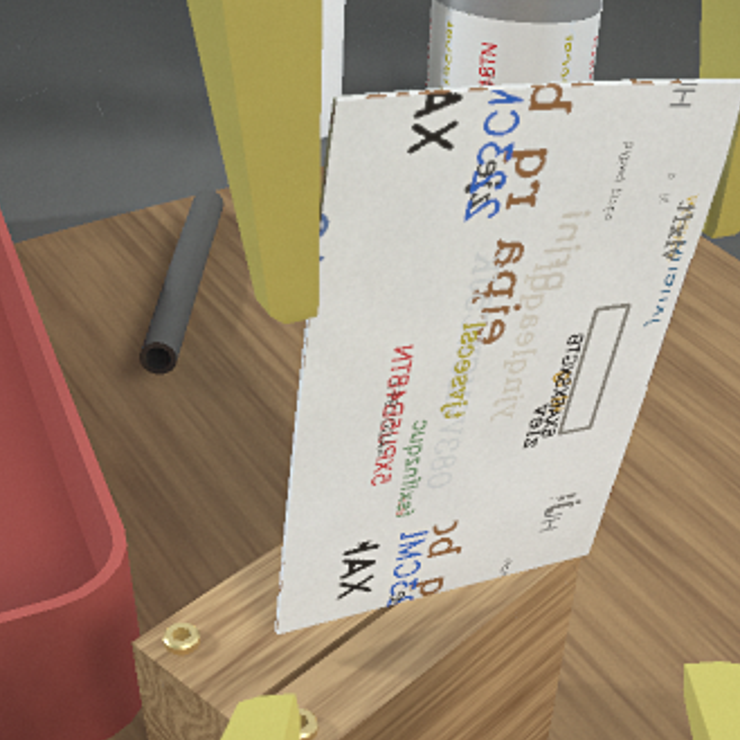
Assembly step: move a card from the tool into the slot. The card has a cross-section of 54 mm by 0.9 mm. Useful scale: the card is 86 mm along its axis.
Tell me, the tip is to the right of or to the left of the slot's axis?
right
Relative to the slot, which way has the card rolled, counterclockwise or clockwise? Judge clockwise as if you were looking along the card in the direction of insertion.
clockwise
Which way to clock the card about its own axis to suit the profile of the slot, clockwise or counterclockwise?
counterclockwise
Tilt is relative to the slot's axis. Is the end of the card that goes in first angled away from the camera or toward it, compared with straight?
away
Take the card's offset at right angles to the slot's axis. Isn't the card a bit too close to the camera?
No
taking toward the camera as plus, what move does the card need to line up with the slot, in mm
+1 mm
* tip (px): x=439, y=590
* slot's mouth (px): x=387, y=606
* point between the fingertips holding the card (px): x=523, y=266
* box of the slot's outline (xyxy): [261, 527, 497, 699]
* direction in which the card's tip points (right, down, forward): [-0.16, 0.62, 0.77]
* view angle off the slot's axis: 46°
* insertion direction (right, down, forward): [-0.07, 0.70, 0.71]
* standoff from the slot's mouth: 3 mm
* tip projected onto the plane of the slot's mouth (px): x=438, y=605
